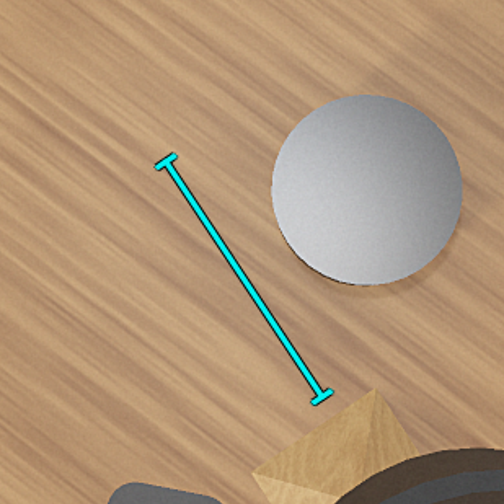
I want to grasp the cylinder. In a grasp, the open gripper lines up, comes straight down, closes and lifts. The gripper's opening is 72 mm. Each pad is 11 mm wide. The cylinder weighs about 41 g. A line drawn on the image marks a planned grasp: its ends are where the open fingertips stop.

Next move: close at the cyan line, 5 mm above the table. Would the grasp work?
No
